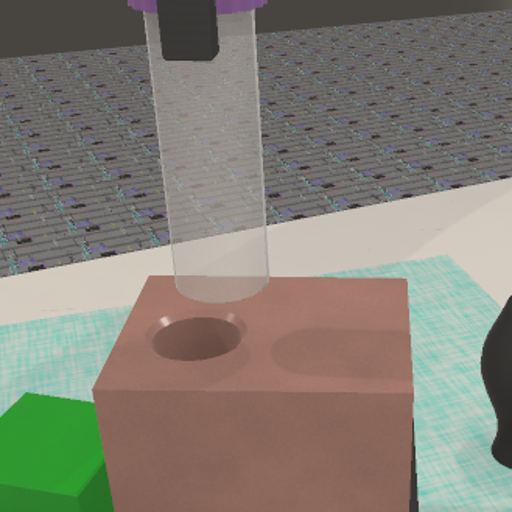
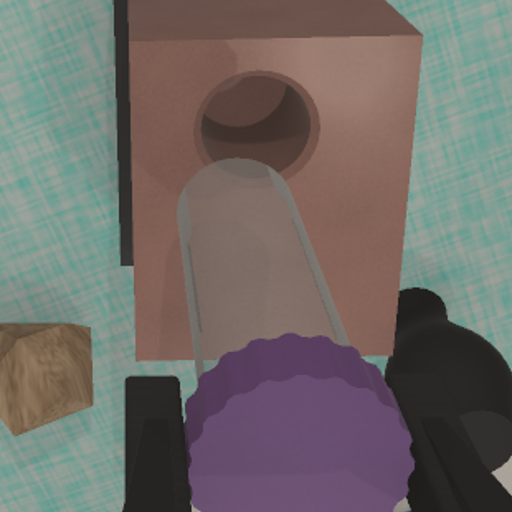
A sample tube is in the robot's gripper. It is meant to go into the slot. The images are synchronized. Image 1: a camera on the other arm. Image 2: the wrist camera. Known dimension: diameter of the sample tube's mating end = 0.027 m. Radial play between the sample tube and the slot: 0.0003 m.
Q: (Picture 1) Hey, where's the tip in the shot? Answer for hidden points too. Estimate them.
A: (223, 283)
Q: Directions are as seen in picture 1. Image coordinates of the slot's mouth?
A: (196, 333)
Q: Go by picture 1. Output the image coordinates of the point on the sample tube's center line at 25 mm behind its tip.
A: (216, 203)
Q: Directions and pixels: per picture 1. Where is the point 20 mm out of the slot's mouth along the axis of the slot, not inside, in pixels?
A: (190, 276)
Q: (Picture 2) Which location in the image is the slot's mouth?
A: (256, 131)
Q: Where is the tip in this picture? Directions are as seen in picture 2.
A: (234, 210)
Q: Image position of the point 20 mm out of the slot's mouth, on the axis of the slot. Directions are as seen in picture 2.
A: (268, 162)
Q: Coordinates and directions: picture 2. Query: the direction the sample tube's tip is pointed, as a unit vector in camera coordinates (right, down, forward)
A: [-0.01, -0.37, 0.93]
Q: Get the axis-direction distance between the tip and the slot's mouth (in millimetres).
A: 21.8
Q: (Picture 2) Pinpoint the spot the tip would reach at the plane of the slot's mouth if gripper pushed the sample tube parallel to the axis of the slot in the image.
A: (225, 172)
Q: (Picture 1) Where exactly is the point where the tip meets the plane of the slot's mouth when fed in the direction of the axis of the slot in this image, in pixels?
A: (228, 346)
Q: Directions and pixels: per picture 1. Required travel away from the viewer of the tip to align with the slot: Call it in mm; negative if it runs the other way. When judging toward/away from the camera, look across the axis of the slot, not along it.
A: 9.7
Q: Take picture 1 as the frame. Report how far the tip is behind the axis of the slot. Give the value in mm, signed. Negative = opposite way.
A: -9.7
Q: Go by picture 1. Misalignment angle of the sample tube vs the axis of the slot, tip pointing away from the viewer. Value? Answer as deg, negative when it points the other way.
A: 0
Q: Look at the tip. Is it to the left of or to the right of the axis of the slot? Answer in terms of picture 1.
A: right
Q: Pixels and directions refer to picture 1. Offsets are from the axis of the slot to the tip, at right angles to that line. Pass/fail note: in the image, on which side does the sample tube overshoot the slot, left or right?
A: Right
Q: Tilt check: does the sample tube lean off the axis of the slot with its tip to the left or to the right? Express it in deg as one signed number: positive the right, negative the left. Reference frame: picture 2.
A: 0
